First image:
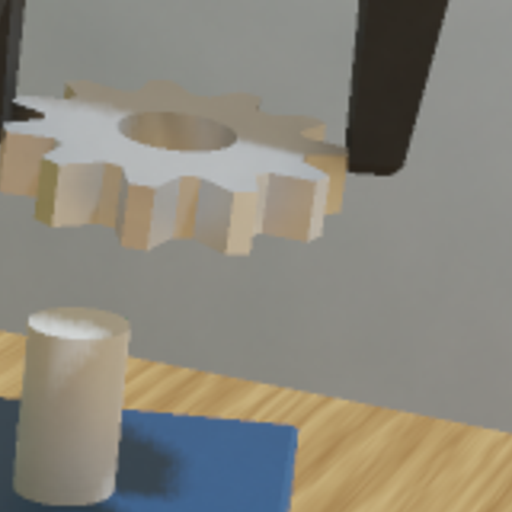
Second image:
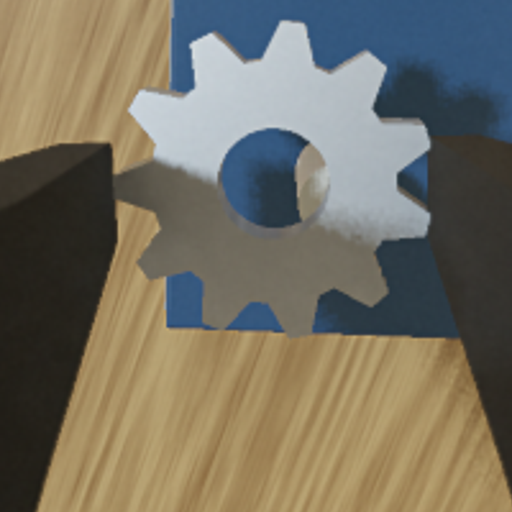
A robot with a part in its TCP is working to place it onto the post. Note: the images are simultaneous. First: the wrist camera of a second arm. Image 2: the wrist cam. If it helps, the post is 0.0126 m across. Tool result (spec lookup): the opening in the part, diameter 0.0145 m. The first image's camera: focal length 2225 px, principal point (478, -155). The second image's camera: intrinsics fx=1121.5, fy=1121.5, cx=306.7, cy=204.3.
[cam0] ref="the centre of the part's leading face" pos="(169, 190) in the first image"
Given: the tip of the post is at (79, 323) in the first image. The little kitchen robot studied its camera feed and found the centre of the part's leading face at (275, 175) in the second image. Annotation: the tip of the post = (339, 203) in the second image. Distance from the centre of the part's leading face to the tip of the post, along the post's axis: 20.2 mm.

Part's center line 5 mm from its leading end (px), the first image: (174, 150)
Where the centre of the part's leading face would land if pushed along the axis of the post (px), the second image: (274, 143)
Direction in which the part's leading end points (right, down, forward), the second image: [0.00, -0.18, 0.98]
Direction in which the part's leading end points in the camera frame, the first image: [-0.15, 0.97, 0.17]
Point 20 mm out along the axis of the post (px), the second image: (347, 242)
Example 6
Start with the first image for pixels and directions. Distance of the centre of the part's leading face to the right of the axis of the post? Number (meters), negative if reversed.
+0.0093
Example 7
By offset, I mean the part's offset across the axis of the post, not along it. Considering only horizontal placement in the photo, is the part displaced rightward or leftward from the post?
It's displaced rightward.
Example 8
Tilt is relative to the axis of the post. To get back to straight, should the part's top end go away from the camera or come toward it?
Away
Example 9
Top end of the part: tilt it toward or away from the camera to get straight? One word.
away
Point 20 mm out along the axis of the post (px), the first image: (94, 166)
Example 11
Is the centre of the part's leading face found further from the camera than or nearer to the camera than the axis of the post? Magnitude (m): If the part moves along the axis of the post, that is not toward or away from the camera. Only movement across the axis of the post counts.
Nearer, 0.0101 m
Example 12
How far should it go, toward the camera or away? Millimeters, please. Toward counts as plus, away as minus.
-10.1 mm
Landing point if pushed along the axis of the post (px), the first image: (153, 354)
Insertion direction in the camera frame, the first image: [-0.11, 0.99, 0.08]
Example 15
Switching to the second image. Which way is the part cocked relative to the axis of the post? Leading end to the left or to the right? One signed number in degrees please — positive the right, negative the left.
+2
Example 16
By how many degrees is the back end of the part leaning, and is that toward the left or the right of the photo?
2°, toward the left.
